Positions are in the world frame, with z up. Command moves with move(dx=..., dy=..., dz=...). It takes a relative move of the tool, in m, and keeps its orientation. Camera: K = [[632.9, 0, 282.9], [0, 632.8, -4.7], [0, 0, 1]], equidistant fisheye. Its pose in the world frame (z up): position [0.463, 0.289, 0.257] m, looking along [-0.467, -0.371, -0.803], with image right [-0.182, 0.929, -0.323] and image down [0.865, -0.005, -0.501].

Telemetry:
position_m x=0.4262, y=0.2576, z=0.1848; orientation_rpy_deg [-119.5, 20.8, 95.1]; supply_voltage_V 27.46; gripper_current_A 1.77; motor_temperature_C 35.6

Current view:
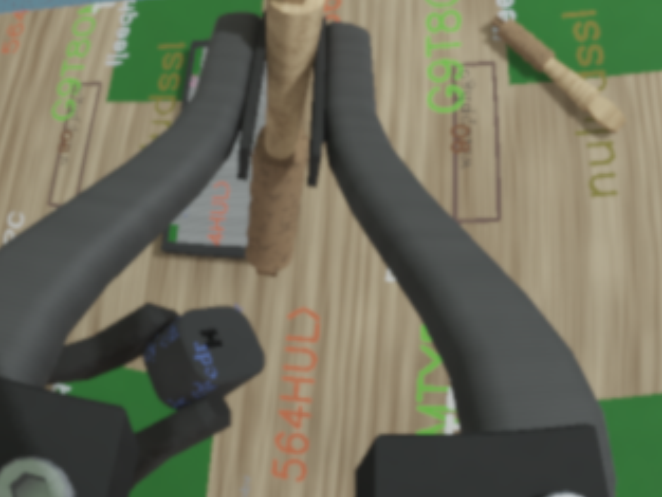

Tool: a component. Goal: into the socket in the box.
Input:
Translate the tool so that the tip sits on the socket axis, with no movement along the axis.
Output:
move(dx=0.0039, dy=0.0019, dz=0.0018)
